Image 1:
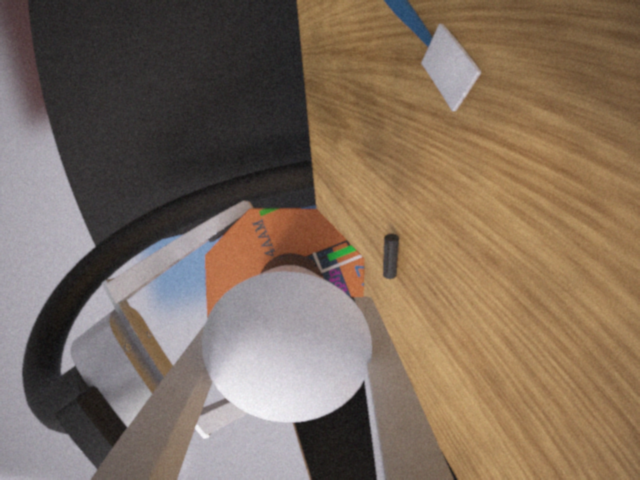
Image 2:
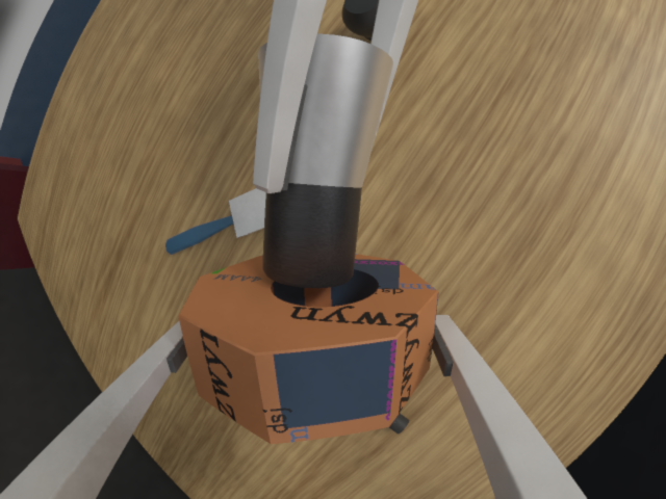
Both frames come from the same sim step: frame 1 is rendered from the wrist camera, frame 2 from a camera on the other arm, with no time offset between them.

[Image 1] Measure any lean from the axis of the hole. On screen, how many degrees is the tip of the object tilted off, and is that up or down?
4°, up
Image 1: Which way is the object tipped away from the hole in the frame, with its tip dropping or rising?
rising
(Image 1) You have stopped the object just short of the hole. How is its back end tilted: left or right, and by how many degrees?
Right, 5°
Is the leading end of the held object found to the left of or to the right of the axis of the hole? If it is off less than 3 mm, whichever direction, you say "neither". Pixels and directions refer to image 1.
neither
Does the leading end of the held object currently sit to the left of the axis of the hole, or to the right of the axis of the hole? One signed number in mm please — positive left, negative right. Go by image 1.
-2
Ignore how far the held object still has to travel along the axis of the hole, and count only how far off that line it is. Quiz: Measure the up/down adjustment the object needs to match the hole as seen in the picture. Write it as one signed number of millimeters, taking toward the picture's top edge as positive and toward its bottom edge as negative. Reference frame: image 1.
-8 mm
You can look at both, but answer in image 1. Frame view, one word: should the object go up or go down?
down
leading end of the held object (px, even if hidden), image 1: [291, 285]
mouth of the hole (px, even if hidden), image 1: [288, 300]
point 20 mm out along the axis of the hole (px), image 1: [283, 311]
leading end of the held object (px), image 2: [307, 273]
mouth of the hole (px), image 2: [324, 284]
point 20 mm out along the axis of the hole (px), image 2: [322, 225]
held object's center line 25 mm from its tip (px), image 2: [312, 202]
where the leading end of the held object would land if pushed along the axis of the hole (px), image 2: [308, 278]
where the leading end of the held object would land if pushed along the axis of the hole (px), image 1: [291, 284]
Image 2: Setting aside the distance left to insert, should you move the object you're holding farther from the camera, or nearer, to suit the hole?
Nearer
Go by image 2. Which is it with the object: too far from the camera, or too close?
Too far from the camera, 6 mm.
